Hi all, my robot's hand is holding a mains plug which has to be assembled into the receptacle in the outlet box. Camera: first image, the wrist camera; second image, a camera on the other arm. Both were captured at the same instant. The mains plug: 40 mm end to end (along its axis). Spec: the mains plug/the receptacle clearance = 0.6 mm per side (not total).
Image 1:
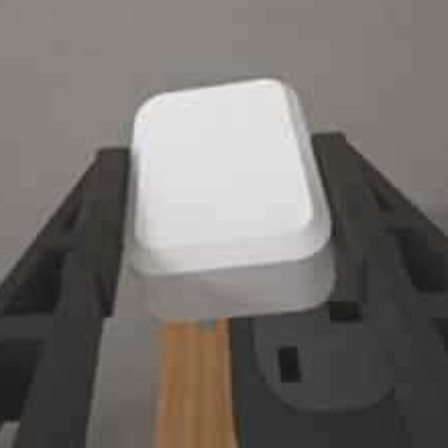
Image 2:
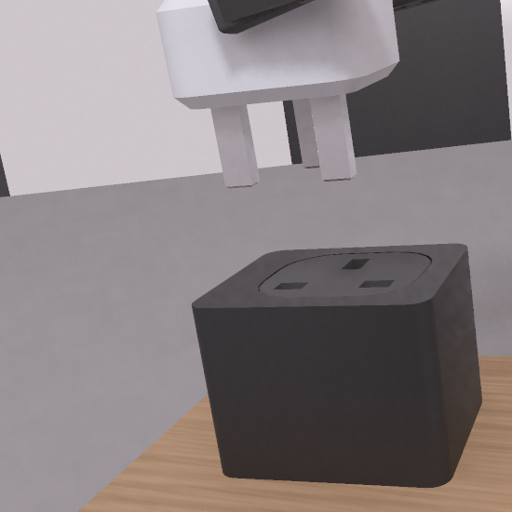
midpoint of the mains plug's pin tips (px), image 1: (243, 261)
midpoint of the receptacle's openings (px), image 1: (317, 313)
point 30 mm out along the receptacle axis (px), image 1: (316, 250)
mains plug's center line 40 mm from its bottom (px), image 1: (217, 152)
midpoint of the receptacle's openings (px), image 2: (346, 272)
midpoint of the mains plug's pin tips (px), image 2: (306, 172)
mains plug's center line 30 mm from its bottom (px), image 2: (284, 33)
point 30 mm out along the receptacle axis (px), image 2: (330, 154)
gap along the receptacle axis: 29.0 mm
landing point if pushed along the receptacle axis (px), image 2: (324, 296)
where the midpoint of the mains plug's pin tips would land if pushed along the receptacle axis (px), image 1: (252, 319)
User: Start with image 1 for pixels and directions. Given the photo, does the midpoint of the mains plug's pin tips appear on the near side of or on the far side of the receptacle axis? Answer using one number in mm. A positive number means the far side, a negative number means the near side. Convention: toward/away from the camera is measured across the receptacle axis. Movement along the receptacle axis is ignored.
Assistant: -1.8
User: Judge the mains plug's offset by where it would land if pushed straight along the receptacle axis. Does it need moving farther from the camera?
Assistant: Yes.
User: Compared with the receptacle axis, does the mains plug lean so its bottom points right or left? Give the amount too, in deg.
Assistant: right, 2°
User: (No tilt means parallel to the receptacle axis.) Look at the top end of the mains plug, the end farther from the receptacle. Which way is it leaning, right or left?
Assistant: Left
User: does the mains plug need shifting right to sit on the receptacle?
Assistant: yes
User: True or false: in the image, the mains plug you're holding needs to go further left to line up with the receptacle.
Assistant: False
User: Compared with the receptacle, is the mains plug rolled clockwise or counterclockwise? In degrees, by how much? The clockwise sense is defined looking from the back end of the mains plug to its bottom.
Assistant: counterclockwise, 1°
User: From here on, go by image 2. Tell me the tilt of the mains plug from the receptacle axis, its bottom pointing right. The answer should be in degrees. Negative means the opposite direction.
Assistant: 1
